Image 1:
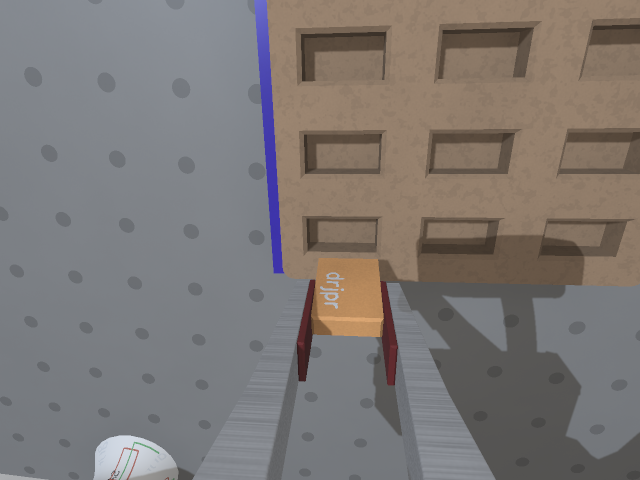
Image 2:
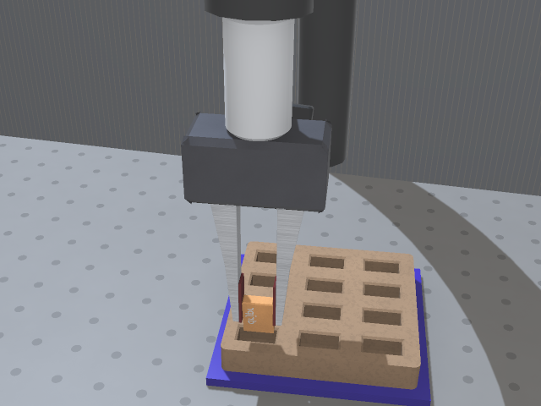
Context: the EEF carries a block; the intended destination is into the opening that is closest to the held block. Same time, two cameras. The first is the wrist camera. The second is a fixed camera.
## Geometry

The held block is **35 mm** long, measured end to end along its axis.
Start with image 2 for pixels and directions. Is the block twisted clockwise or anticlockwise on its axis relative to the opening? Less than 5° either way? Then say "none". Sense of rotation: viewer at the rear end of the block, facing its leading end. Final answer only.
none
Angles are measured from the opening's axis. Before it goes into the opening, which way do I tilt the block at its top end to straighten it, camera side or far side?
Far side
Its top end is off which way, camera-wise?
Toward the camera.
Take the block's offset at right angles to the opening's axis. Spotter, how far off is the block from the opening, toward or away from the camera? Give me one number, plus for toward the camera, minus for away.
+8 mm
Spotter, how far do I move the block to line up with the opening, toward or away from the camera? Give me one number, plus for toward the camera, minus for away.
-8 mm
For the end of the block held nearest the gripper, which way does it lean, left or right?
left
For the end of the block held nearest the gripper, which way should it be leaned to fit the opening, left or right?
right
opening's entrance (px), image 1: (341, 237)
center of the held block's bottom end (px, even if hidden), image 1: (348, 265)
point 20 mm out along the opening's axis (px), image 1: (340, 256)
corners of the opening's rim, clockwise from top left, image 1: (306, 219), (378, 220), (376, 254), (307, 253)
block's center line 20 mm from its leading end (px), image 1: (347, 298)
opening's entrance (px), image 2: (257, 333)
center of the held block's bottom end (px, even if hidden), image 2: (259, 328)
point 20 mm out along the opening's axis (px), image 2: (257, 314)
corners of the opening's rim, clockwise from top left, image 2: (239, 325), (277, 329), (274, 342), (236, 338)
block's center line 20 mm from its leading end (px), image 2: (258, 312)
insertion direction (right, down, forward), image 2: [-0.01, 0.85, 0.53]
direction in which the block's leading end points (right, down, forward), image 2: [0.02, 0.74, 0.67]
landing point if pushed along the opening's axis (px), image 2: (259, 340)
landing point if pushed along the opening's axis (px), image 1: (348, 252)
